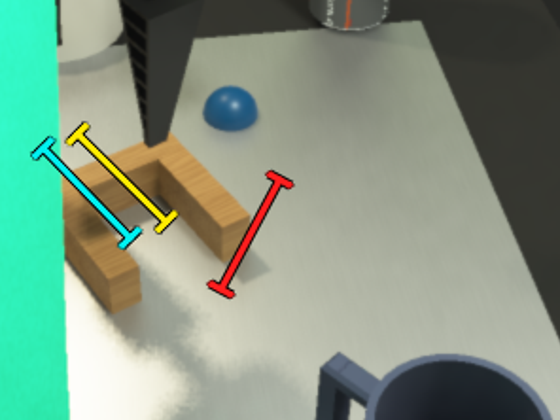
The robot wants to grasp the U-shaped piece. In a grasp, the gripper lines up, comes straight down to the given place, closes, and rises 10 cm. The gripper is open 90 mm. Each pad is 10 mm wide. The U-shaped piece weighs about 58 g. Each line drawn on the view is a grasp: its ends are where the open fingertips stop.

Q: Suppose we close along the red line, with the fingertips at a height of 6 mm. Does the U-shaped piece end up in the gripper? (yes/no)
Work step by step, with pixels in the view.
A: Open fingertips: (221, 289) and (279, 179)
Way in: clear.
The fingers overlap it by 20 mm from their tips.
They meet a corner or a slope.
That's too steep for friction to hold.
Answer: no
